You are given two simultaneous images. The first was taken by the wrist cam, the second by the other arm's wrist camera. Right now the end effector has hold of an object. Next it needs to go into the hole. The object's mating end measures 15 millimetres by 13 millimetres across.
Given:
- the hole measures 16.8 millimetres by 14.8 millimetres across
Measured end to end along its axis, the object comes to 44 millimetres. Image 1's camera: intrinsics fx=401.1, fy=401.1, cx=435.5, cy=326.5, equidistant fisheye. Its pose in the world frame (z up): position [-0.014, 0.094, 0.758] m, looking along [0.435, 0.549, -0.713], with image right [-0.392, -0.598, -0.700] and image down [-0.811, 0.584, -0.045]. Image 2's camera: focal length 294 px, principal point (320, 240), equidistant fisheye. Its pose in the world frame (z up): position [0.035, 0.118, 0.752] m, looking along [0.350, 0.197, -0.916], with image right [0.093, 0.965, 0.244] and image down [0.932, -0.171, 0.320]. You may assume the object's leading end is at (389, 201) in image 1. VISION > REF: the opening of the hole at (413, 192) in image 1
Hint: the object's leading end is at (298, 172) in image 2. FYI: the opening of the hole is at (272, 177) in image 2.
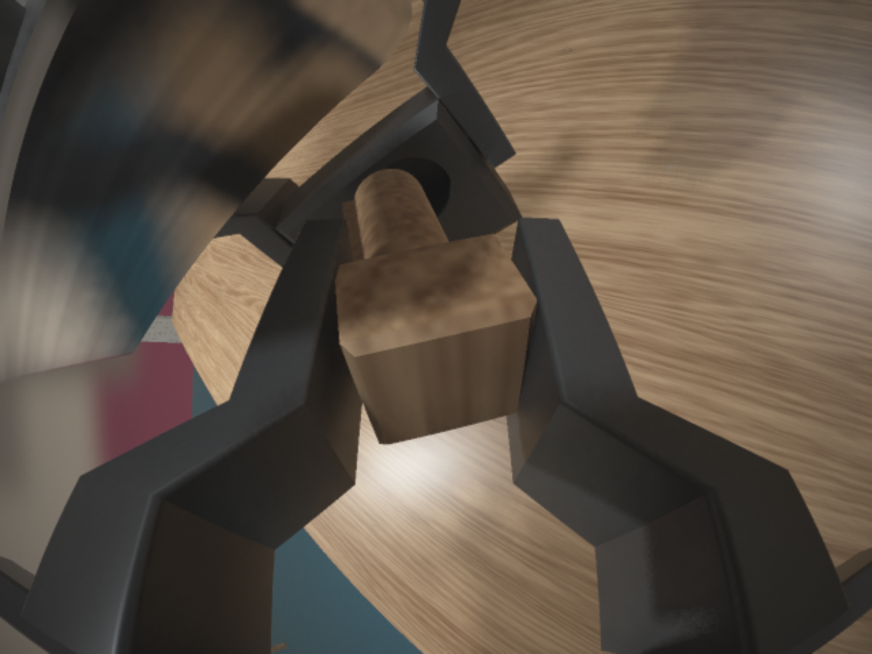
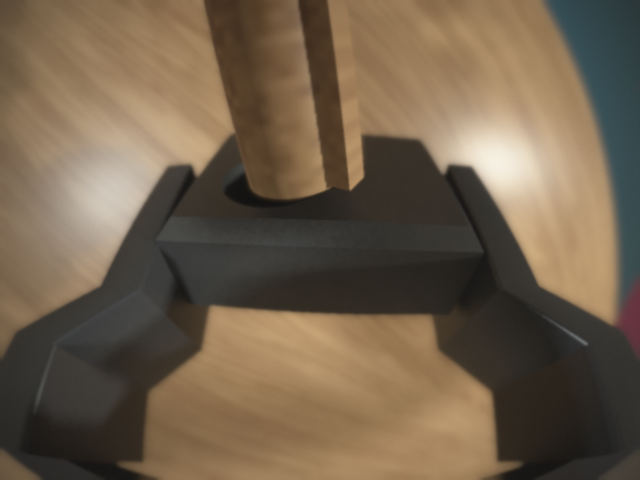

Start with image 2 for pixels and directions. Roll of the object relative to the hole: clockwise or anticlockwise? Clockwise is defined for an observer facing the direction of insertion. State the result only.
Clockwise
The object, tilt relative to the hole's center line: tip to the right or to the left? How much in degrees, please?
Right, 8 degrees
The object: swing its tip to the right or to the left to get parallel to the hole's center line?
Left
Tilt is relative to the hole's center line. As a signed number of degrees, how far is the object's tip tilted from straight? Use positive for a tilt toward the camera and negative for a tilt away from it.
+4°
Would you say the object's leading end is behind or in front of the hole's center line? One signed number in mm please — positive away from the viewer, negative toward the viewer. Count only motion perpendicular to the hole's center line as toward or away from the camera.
-3
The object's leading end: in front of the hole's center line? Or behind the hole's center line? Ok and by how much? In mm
In front, 3 mm
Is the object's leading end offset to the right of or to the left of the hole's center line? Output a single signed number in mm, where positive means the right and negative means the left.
3
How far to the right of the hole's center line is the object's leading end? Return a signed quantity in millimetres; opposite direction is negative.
3
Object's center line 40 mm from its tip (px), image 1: (440, 362)
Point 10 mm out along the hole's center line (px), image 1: (416, 219)
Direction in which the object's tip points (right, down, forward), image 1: [-0.23, -0.68, 0.70]
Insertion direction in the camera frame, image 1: [-0.09, -0.73, 0.68]
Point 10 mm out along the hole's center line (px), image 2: (267, 110)
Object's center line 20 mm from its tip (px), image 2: (268, 14)
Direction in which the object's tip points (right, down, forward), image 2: [0.13, 0.76, 0.64]
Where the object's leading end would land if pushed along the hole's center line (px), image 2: (298, 187)
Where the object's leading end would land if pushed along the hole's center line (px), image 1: (389, 195)
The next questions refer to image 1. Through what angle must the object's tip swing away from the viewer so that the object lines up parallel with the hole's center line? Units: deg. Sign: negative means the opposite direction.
-3
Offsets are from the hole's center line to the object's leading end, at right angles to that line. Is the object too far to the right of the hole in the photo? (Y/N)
N
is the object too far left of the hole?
yes
